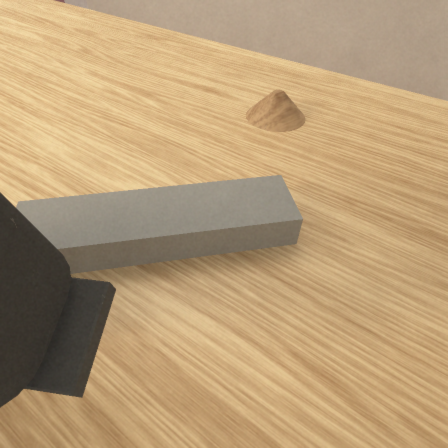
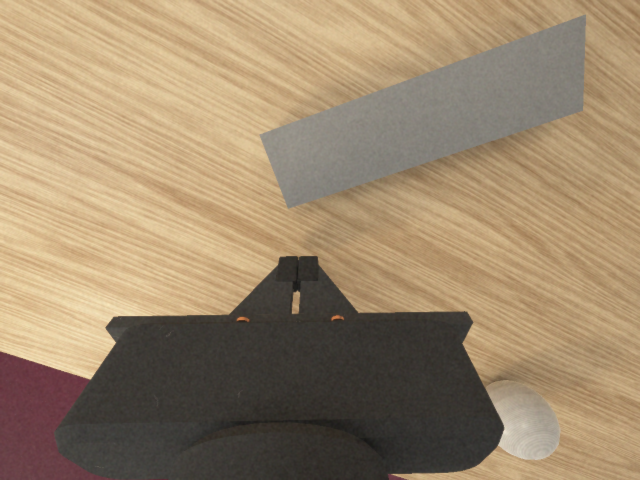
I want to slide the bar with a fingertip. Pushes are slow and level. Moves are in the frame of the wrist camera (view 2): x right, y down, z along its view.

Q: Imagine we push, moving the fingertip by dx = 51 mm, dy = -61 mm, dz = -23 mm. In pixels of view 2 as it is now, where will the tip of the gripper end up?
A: [407, 133]

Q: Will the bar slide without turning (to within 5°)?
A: No.
